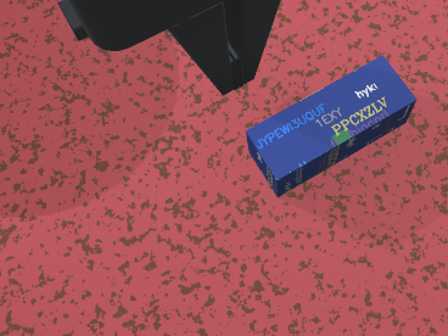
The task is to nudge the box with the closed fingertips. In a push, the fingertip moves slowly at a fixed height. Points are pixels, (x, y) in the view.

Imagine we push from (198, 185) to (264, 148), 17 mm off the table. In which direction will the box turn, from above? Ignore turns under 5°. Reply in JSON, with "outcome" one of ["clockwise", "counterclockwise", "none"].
{"outcome": "none"}
